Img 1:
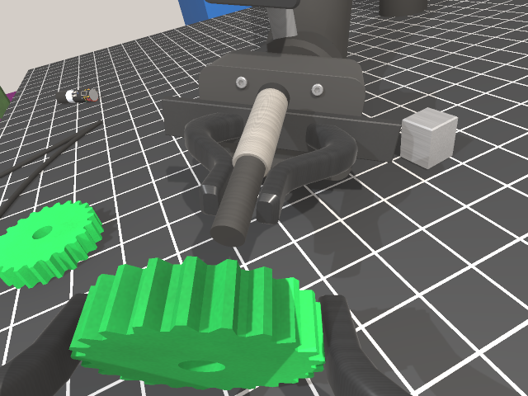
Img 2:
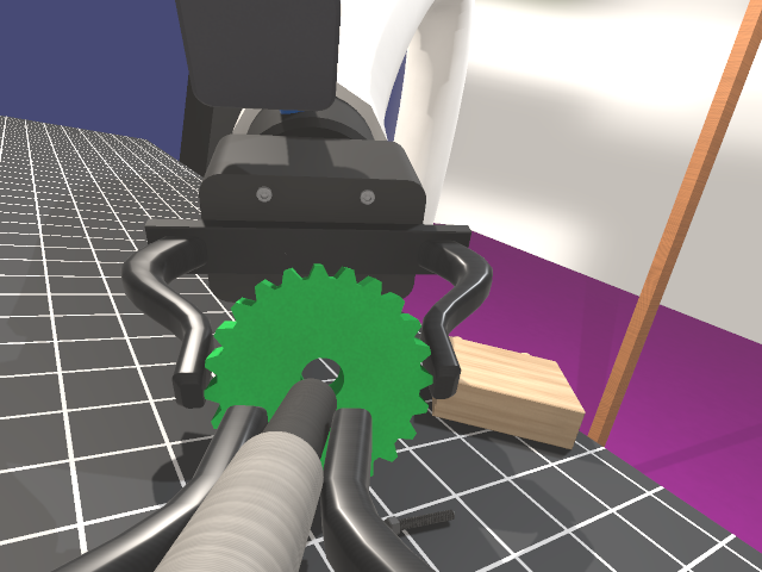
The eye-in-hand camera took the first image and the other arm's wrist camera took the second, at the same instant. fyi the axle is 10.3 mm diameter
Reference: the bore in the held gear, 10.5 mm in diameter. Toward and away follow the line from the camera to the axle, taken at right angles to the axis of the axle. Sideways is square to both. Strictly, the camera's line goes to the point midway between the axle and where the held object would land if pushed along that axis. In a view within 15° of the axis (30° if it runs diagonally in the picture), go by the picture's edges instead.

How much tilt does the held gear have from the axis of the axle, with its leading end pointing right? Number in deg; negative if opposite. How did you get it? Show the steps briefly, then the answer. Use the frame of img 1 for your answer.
Leading end at (208, 310)
10 mm back along its center line: (203, 353)
If it were straight, that would be at (195, 352)
The difference has a component of 8.4 px right
At about 4.38 px/mm, that's 8.4 / 4.38 = 1.9 mm
Its rear end leans asin(1.9 / 10) = 11° that way, so its leading end points left
=> -11
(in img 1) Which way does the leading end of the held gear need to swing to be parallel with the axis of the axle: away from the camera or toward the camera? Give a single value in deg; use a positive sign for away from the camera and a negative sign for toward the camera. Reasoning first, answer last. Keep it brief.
Leading end at (208, 310)
10 mm back along its center line: (203, 353)
If it were straight, that would be at (195, 352)
The difference has a component of 0.0 px away from the camera
At about 1.24 px/mm, that's 0.0 / 1.24 = 0.0 mm
Its rear end leans asin(0.0 / 10) = 0° that way
=> 0
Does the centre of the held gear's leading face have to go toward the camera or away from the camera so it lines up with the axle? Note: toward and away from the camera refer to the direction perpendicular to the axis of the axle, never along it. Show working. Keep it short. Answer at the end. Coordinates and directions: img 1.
Img 1: leading end at (208, 310), axle at (227, 236)
Img 2: leading end at (322, 379), axle at (311, 403)
Let g be the gap along the axis, d the offset away from img 1's camera, and s the offset to the right in img 1
s ≈ 1.2 mm
In img 1 it looks 18.6 mm out along the axis: 0.85 g + 0.53 d = 18.6
In img 2 it looks 6.1 mm out along the axis: 0.37 g - 0.71 d - 0.59 s = 6.1
Solving: g = 21.0 mm, d = 1.4 mm
=> Toward
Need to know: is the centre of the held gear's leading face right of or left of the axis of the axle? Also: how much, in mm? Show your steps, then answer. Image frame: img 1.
Leading end at (208, 310), axle at (227, 236)
Gap along the axis ≈ 21.1 mm
Pushed straight on, it lands at (230, 240)
Its miss has a component of 4.4 px right
Scale that way ≈ 3.53 px/mm
Offset = 4.4 / 3.53 = 1.2 mm
=> Right, 1.2 mm
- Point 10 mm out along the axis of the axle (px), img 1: (217, 267)
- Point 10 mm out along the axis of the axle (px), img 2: (319, 387)
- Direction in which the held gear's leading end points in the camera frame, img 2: [0.16, 0.05, -0.99]
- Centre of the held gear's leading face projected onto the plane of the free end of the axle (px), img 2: (307, 411)
